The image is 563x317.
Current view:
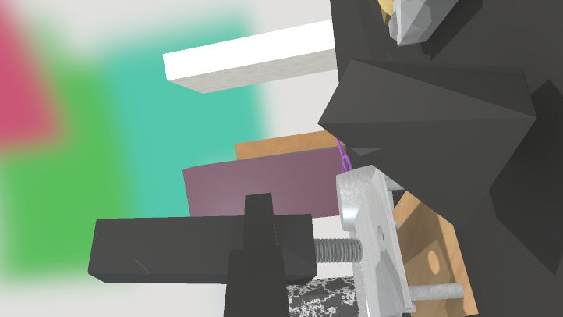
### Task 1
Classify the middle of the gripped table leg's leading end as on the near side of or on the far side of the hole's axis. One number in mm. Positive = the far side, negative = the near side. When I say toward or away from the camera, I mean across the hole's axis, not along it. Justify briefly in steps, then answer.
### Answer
Tip at (358, 250), hole at (380, 238)
Gap along the axis ≈ 9.5 mm
Pushed straight in, it lands at (382, 248)
Its miss has a component of 1.0 px to the near side
Scale that way ≈ 0.62 px/mm
Offset = 1.0 / 0.62 = 1.6 mm
Final answer: -1.6
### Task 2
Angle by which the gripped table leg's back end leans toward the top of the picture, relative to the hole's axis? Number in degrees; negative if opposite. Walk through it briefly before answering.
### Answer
Tip at (358, 250)
50 mm back along its center line: (233, 251)
If it were straight, that would be at (235, 258)
The difference has a component of 7.6 px toward the top of the picture
At about 2.51 px/mm, that's 7.6 / 2.51 = 3.0 mm
Its back end leans asin(3.0 / 50) = 3° that way, so its tip points toward the bottom of the picture
Final answer: 3
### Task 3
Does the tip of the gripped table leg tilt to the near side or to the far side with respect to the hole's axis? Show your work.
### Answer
If it were straight, the gripped table leg would be seen about 80° from end-on
It's seen about 69° from end-on
Its back end leans 80 - 69 = 11° to the near side, so its tip points to the far side
Final answer: far side
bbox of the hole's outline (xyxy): [377, 225, 384, 251]
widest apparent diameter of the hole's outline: 26 px
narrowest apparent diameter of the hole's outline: 6 px
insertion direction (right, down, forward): [0.99, -0.09, -0.11]
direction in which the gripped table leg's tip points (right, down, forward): [1.00, 0.00, 0.06]
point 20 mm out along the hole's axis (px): (330, 241)
